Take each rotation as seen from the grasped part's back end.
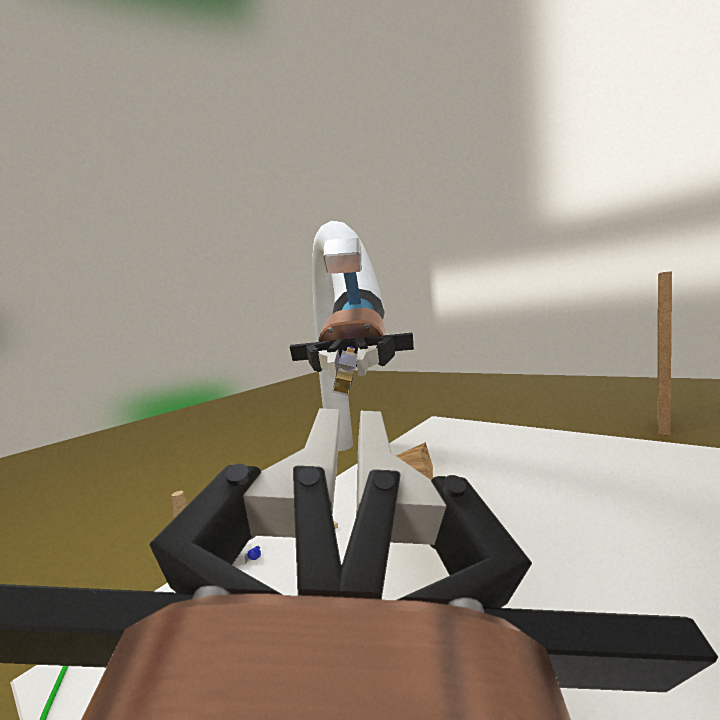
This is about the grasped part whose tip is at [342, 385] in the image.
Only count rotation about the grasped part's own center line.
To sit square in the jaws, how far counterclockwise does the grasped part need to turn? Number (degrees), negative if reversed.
-20
